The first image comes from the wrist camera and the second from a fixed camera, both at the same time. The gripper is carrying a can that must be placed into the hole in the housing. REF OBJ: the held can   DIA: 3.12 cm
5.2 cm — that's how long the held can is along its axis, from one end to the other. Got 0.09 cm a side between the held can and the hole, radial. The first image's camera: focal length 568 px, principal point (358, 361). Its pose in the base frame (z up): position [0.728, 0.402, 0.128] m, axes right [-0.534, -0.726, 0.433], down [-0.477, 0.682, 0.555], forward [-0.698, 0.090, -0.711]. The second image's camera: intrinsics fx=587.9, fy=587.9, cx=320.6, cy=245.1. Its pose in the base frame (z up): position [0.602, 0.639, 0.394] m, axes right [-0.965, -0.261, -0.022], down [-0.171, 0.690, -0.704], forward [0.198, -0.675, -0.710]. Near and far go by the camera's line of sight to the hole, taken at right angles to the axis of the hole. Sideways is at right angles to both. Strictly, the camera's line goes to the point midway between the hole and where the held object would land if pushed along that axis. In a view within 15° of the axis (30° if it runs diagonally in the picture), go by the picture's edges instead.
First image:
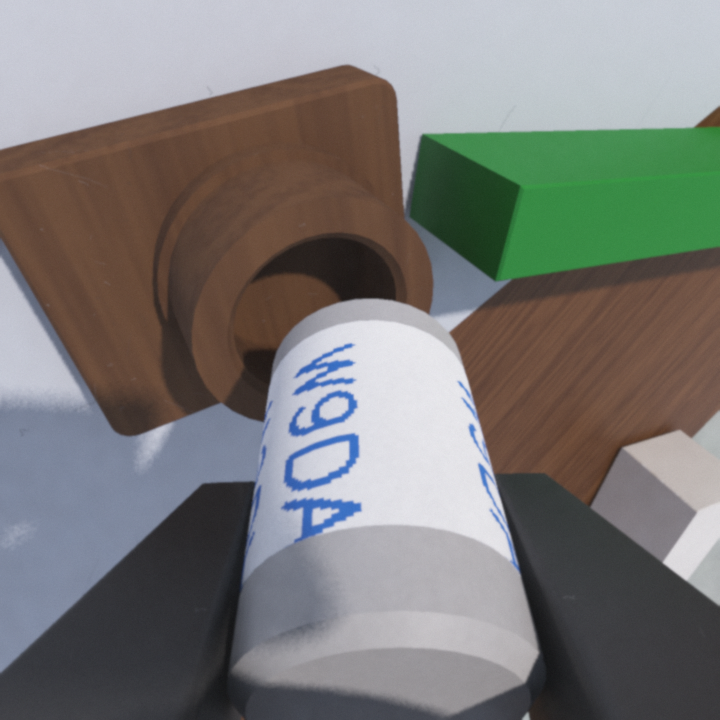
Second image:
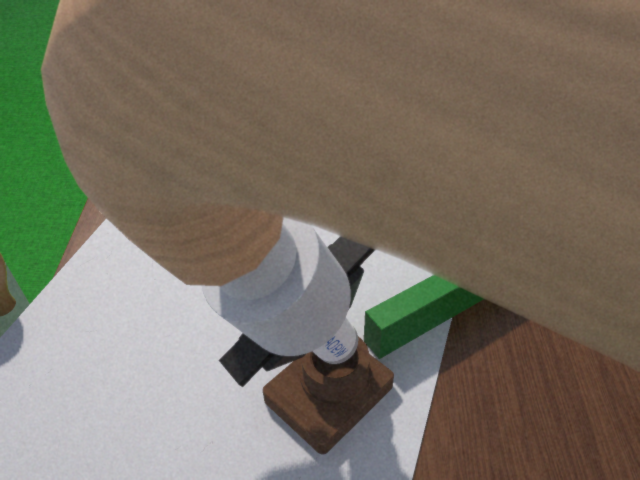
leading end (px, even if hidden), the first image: (366, 371)
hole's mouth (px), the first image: (322, 323)
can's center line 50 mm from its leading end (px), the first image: (386, 691)
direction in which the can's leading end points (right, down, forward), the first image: [-0.03, -0.62, 0.79]
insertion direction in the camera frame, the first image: [-0.43, -0.55, 0.71]
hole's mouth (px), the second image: (335, 356)
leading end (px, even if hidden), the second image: (337, 342)
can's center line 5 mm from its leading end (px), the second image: (334, 340)
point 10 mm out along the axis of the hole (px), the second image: (335, 348)
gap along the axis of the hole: 15.8 mm
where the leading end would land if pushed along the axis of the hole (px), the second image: (337, 355)
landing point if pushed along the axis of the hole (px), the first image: (329, 323)
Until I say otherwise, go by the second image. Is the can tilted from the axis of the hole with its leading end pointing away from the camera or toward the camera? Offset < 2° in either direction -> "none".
away
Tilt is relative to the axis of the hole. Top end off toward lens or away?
toward
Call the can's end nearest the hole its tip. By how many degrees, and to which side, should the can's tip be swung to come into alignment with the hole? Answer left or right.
18 degrees, left
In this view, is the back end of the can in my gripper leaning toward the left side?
Yes
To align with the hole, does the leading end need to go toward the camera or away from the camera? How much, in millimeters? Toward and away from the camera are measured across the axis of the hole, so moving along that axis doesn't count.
toward, 0.5 mm
